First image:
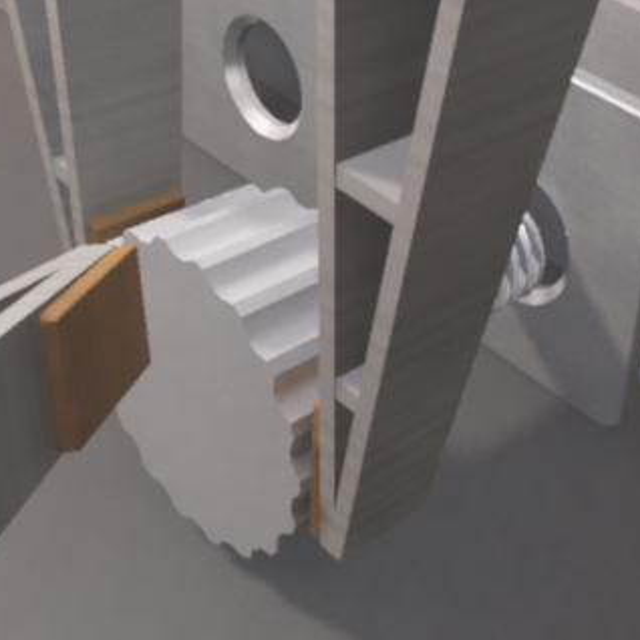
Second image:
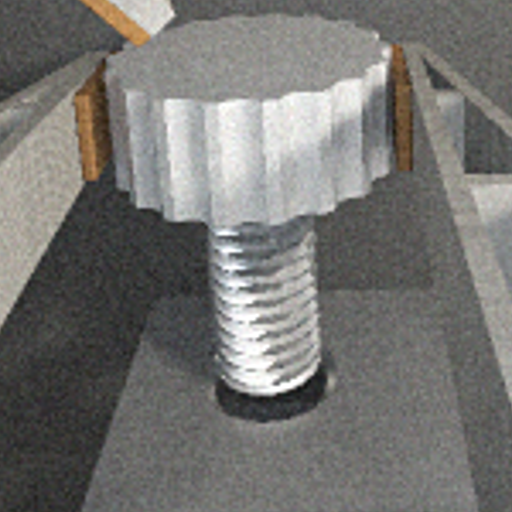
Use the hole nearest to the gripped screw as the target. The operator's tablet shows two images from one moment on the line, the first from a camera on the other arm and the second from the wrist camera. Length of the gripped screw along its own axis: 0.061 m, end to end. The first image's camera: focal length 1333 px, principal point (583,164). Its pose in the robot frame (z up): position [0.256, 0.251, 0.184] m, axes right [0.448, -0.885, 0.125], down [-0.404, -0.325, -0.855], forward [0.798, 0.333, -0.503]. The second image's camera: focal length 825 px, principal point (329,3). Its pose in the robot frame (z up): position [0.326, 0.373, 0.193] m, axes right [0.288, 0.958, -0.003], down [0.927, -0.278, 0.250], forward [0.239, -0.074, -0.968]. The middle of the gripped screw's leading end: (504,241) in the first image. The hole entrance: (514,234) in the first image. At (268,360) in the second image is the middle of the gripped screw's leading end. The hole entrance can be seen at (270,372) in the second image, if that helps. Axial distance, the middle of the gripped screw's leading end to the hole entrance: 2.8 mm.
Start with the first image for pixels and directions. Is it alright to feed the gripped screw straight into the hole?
Yes. It's lined up and straight, so guide it straight in.
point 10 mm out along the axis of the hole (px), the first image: (471,255)
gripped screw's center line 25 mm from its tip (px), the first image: (390,297)
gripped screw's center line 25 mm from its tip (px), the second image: (260,241)
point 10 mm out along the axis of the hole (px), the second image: (267,327)
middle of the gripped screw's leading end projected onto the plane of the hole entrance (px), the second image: (269,373)
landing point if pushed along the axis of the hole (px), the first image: (515,235)
